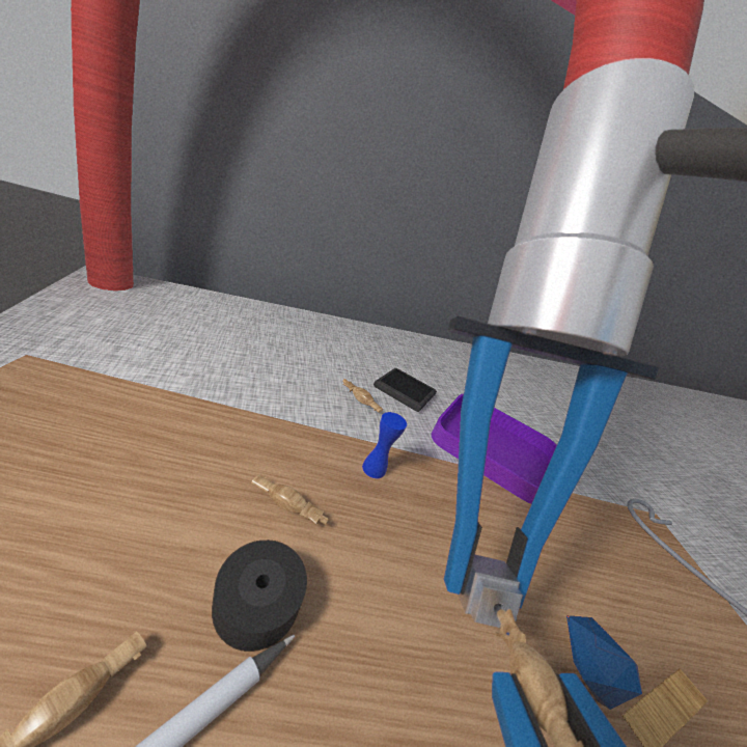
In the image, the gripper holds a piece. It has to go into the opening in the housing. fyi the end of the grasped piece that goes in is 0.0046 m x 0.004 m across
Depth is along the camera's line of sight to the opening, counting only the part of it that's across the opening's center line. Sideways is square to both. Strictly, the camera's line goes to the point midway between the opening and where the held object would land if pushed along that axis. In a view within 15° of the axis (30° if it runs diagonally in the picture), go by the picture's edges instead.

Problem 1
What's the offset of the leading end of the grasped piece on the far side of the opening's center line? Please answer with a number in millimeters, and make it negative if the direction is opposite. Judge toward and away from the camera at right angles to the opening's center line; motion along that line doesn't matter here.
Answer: 2.2

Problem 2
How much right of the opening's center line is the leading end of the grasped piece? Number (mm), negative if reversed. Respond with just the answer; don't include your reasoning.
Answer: 0.1

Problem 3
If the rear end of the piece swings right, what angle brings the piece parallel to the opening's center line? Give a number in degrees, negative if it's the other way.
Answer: 2

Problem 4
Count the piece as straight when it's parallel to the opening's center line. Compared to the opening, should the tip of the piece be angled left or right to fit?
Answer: Left.

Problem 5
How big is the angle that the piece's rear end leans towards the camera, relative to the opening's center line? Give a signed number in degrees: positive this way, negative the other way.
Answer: 0

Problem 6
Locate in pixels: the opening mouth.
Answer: (498, 609)

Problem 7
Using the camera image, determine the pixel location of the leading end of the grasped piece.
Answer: (501, 614)

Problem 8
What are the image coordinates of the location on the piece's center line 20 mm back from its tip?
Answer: (522, 655)

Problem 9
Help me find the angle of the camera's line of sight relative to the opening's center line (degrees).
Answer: 39

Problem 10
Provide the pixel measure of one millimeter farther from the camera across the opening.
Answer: 2.4

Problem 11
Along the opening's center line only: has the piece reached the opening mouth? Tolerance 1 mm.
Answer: yes

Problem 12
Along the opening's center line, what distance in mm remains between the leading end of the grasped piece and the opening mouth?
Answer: 0.2 mm

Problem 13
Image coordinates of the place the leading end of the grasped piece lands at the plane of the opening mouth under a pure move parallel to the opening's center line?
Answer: (501, 613)
